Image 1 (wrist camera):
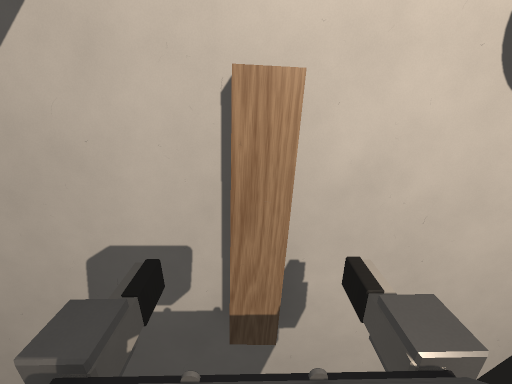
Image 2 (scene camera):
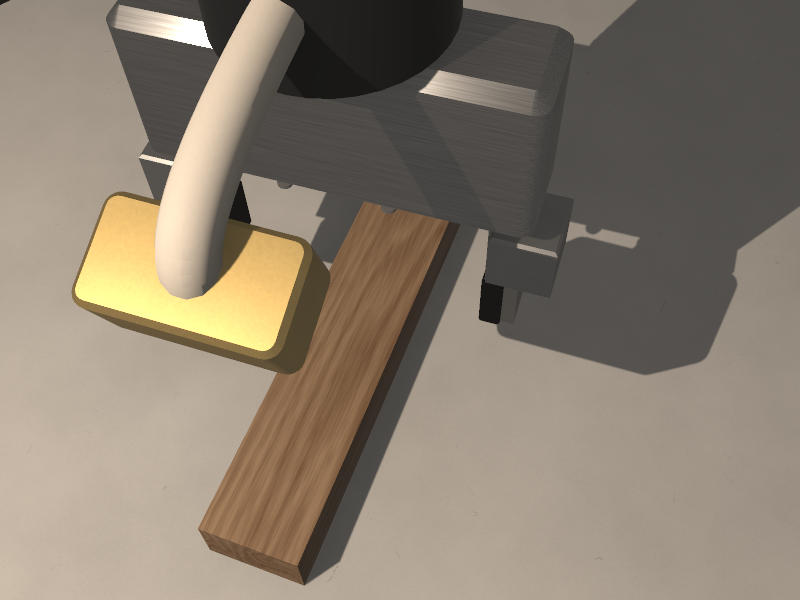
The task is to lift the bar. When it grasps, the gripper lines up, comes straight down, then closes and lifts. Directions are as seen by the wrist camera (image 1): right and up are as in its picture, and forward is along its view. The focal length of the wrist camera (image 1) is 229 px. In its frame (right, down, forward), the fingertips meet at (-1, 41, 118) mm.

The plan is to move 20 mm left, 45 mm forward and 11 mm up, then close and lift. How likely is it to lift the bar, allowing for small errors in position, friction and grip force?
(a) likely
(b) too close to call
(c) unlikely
a

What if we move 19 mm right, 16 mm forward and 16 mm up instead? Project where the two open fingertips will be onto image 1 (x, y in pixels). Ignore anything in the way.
(207, 235) and (365, 233)
